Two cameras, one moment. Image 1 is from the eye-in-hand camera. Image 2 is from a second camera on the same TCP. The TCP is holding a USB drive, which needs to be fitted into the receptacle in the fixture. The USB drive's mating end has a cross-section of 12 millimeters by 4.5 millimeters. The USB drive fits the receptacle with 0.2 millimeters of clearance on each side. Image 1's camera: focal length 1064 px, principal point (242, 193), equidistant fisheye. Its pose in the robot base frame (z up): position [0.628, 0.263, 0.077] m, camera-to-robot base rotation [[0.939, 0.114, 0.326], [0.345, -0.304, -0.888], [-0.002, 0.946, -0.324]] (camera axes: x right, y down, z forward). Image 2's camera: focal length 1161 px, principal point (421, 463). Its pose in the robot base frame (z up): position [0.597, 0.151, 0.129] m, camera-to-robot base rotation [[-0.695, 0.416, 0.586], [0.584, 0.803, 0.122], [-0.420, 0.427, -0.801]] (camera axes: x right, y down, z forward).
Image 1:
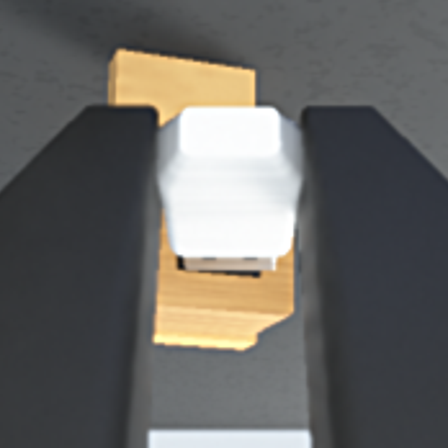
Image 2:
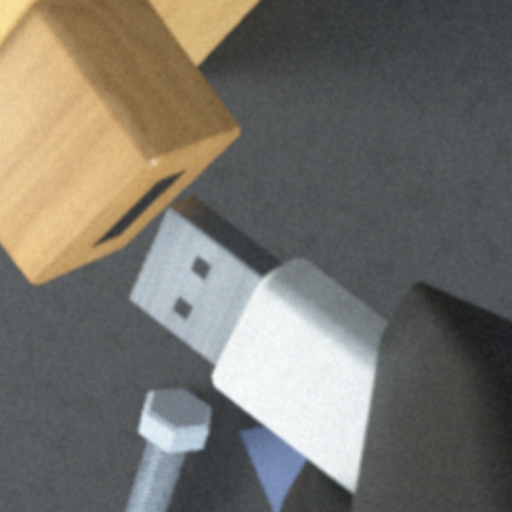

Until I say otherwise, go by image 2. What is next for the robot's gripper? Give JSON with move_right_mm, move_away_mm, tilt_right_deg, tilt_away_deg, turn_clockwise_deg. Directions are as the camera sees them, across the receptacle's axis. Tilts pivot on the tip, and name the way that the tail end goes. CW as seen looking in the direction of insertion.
{"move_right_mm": 0.5, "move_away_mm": 0.6, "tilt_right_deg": -16, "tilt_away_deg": 12, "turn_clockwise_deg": 0}
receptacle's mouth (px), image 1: (219, 256)
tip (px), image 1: (229, 254)
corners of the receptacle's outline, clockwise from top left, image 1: (176, 235), (261, 244), (261, 278), (176, 270)
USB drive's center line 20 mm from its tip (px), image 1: (229, 204)
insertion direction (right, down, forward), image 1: [-0.34, 0.30, 0.89]
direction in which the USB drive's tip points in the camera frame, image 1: [-0.01, 0.34, 0.94]
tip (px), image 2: (159, 246)
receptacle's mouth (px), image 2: (138, 209)
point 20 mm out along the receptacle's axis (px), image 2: (258, 372)
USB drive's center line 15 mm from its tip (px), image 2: (278, 337)
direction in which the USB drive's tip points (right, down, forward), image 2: [-0.79, -0.61, 0.06]
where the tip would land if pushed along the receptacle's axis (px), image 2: (133, 211)
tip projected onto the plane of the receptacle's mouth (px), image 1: (219, 262)
